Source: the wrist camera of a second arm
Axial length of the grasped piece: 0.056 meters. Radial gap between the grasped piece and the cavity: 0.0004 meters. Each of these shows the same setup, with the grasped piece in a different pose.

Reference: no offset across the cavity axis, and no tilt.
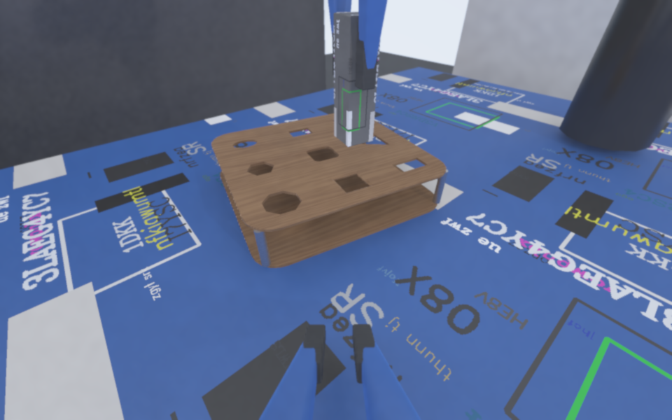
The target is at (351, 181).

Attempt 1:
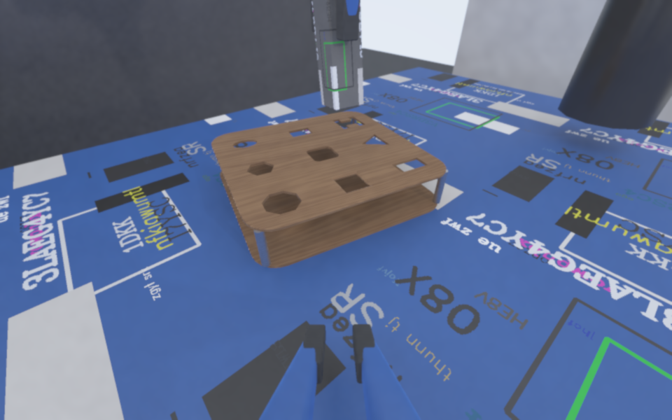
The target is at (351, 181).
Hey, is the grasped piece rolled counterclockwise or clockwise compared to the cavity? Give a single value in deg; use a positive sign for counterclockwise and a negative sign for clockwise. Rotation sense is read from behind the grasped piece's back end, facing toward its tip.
0.0
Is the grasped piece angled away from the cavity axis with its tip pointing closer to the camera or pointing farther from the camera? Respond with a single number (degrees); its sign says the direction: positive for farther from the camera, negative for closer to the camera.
-5.6
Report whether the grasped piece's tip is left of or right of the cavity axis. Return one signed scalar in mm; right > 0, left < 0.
-5.8

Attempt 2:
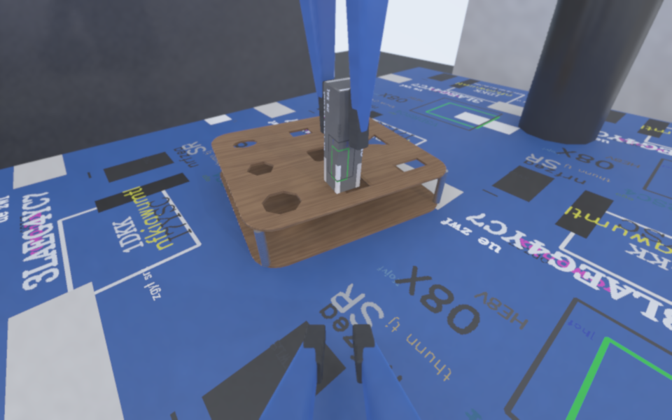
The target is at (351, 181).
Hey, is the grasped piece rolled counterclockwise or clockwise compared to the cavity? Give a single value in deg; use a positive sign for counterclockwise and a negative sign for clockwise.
2.1
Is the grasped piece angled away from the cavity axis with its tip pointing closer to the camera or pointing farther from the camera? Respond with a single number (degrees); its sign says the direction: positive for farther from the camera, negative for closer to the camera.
2.9
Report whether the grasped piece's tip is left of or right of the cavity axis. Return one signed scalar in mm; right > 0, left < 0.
-5.9

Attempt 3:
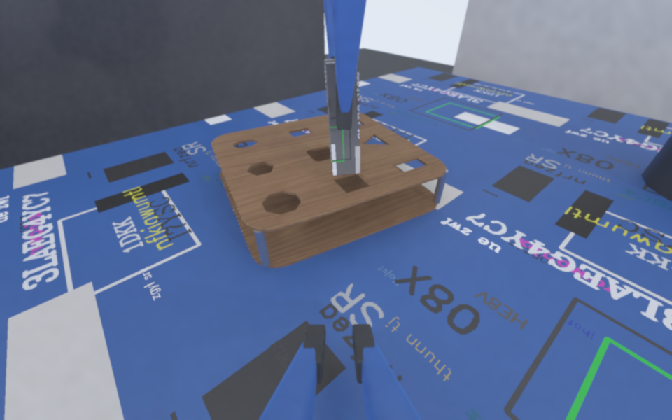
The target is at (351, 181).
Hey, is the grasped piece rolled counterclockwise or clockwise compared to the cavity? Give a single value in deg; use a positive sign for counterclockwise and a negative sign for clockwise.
-22.3
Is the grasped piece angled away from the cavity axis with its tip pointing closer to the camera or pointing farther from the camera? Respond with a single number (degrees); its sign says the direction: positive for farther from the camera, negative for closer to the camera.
-4.7
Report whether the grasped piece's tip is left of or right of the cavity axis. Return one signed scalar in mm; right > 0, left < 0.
-3.9

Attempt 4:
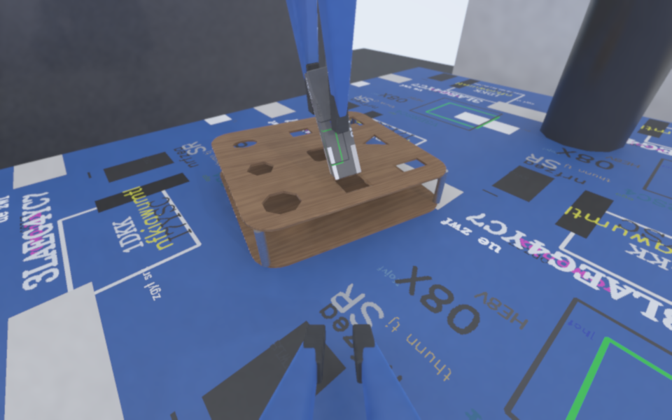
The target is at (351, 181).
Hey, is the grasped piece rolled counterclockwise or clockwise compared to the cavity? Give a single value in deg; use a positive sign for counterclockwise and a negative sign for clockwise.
-12.9
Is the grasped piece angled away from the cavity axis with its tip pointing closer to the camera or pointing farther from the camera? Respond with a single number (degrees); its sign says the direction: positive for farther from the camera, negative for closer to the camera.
-14.1
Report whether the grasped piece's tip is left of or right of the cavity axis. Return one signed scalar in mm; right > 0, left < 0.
-3.8

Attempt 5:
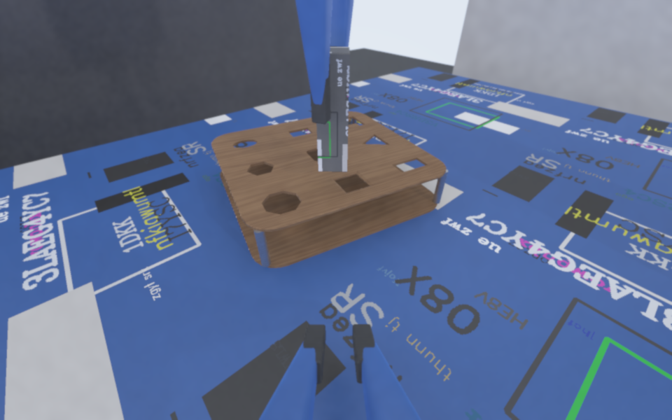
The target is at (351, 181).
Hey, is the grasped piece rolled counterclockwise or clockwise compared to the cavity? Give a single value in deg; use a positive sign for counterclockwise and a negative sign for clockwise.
-29.5
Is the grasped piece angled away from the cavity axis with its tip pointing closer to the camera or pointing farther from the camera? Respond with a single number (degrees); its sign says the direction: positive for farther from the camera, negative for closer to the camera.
0.0
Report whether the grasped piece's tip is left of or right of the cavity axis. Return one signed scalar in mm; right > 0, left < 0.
-10.4

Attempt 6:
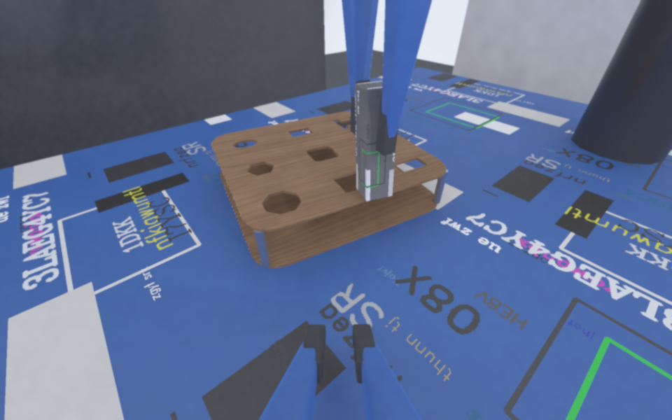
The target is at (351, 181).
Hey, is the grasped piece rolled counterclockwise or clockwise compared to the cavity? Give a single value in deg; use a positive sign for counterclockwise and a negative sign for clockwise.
-9.7
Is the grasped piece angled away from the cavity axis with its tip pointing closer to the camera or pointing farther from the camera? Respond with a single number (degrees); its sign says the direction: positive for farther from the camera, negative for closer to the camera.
-4.5
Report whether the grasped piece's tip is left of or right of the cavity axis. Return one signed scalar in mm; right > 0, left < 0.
13.0

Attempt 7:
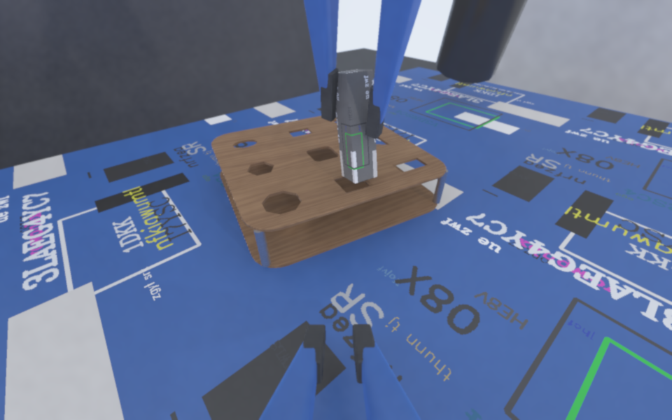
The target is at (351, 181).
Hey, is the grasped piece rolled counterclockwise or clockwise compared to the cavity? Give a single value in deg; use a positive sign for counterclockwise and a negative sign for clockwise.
0.8
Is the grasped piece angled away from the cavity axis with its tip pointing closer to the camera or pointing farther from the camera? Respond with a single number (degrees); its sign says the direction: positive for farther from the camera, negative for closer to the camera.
-9.6
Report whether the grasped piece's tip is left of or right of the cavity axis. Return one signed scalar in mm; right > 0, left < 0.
4.4
